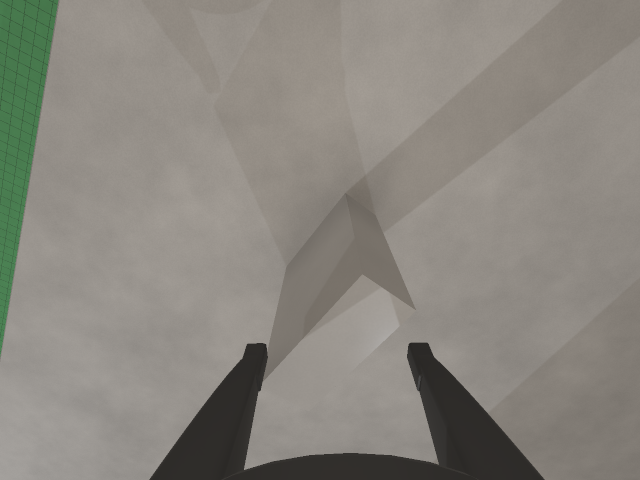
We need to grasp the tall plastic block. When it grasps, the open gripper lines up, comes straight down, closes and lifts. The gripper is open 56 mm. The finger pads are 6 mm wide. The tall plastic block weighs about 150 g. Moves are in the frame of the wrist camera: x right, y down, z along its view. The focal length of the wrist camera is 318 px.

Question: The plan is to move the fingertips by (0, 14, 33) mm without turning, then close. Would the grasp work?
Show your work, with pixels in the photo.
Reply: Open fingertips: (278, 356) and (390, 355)
Their height above the table: 72 mm
Way in: clear.
The fingers overlap it by 28 mm from their tips.
They meet a corner or a slope.
That's too steep for friction to hold.
Answer: No
